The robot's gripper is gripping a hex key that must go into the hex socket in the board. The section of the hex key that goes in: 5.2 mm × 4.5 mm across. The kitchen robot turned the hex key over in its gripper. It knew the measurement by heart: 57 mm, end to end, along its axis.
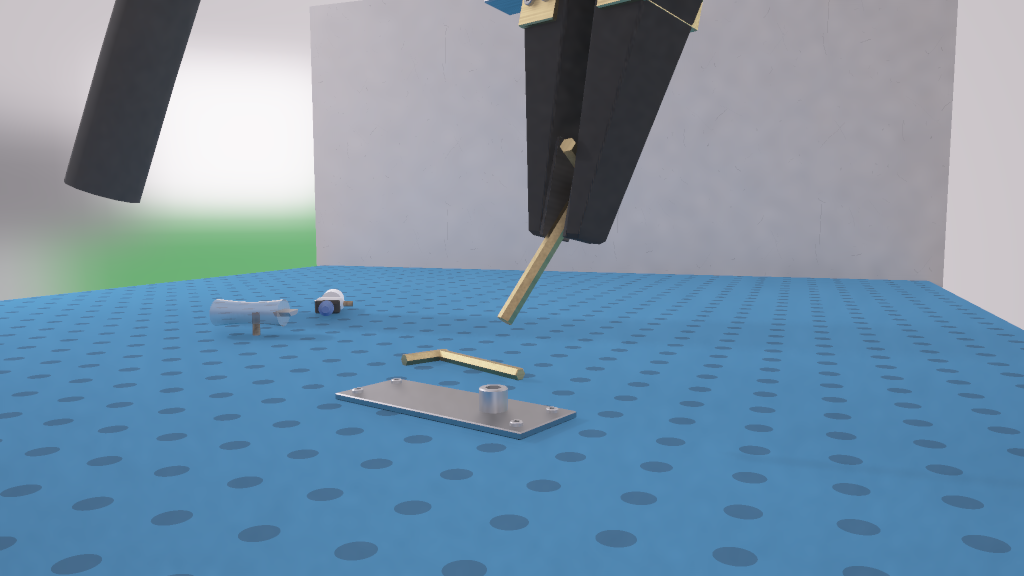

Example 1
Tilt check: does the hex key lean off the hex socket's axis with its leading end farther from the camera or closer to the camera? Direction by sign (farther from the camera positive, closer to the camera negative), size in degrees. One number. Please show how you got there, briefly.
If it were straight, the hex key would be seen about 82° from end-on
It's seen about 97° from end-on
Its upper end leans 97 - 82 = 15° farther from the camera, so its leading end points closer to the camera
=> -15
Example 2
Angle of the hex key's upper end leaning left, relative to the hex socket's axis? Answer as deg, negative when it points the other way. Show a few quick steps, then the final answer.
Leading end at [504, 321]
30 mm back along its center line: [552, 241]
If it were straight, that would be at [503, 225]
The difference has a component of 49.5 px right
At about 3.19 px/mm, that's 49.5 / 3.19 = 15.5 mm
Its upper end leans asin(15.5 / 30) = 31° that way, so its leading end points left
=> -31
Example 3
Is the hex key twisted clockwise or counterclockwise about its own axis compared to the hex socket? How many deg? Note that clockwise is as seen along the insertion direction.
Can't tell exactly from this view: somewhere between 6° clockwise and 23° counterclockwise. A closer look or another angle would help.
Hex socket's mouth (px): [493, 387]
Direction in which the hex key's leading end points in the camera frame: [-0.51, 0.84, -0.17]
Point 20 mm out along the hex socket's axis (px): [493, 325]
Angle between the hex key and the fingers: 23°
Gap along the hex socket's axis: 21.6 mm
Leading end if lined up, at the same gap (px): [493, 320]
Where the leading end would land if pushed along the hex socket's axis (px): [504, 389]
